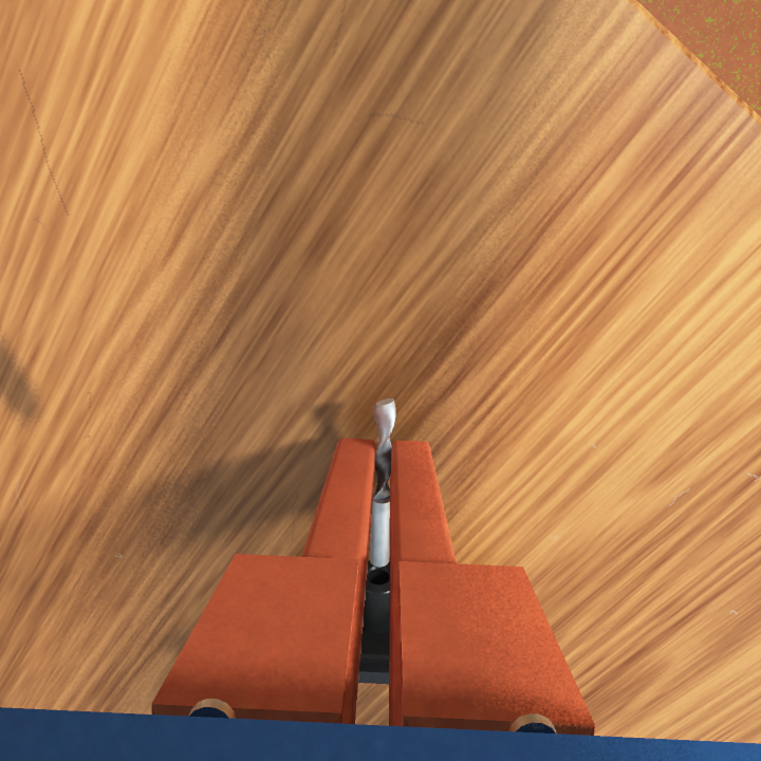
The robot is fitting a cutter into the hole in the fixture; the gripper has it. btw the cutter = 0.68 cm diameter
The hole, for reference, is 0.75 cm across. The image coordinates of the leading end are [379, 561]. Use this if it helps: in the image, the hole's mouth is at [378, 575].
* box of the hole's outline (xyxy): [368, 567, 389, 583]
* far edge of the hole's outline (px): [378, 567]
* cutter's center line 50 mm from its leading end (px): [383, 440]
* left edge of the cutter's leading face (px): [371, 560]
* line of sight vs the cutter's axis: 46.2°
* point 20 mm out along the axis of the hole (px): [380, 530]
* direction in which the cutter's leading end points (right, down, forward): [-0.03, 0.90, 0.44]
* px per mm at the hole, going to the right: 2.8
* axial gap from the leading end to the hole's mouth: 4.6 mm
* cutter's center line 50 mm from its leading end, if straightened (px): [384, 440]
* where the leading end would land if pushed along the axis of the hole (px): [378, 571]
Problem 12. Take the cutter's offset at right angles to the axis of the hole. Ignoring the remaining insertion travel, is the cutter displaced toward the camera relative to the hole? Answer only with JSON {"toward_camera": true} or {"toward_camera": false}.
{"toward_camera": false}
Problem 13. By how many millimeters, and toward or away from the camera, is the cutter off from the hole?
1.9 mm away from the camera.
